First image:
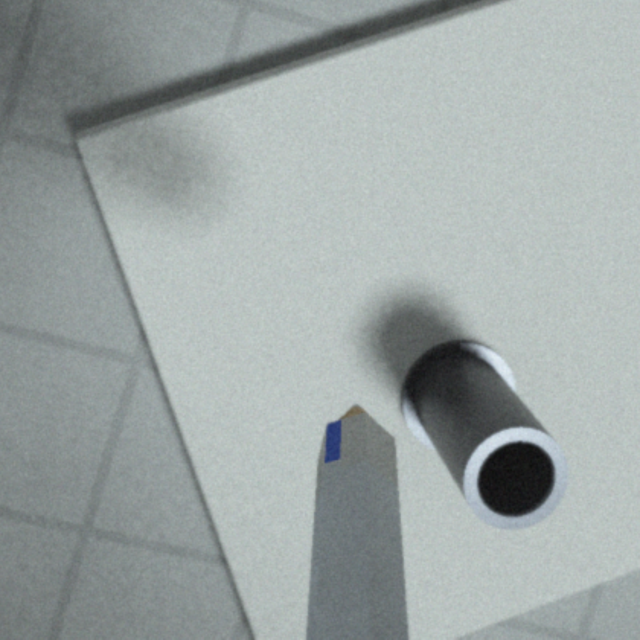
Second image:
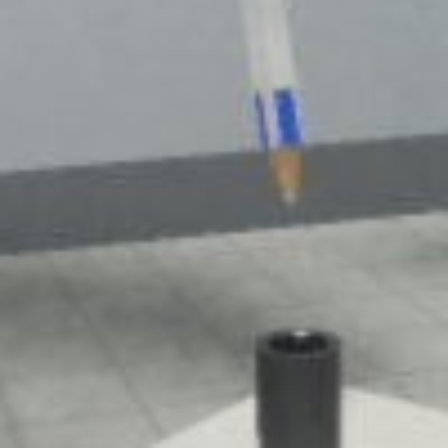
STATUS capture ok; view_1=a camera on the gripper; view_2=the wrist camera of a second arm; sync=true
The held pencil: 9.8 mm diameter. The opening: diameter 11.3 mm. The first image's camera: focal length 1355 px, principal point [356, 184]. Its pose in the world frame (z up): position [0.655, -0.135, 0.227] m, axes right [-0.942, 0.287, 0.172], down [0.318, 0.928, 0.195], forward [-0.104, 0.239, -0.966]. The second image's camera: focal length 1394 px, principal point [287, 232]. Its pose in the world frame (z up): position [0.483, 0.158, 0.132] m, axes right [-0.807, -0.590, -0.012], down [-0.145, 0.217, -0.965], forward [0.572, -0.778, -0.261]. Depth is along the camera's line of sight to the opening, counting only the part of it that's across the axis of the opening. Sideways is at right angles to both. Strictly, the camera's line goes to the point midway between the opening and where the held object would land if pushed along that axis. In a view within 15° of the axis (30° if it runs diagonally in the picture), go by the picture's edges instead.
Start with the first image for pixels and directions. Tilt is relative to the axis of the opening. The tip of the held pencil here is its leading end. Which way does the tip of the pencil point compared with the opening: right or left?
Right
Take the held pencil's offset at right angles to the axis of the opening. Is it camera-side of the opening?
Yes.
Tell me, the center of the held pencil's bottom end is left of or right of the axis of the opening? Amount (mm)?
Left, 14 mm
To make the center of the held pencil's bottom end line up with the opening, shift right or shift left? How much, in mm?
Right, 14 mm
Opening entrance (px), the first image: [516, 479]
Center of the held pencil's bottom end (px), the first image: [356, 407]
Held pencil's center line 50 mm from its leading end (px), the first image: [356, 612]
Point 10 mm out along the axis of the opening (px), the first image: [536, 507]
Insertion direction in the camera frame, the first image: [-0.17, -0.20, 0.97]
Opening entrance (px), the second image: [298, 342]
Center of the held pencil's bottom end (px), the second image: [292, 207]
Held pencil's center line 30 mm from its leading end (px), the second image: [272, 60]
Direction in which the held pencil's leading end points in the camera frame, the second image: [0.14, 0.98, 0.14]
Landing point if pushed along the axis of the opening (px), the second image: [293, 288]
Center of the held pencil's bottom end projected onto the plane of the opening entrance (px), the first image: [335, 364]
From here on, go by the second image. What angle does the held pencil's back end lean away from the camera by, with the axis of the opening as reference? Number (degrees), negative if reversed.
7
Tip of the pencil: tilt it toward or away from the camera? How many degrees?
Away, 7°
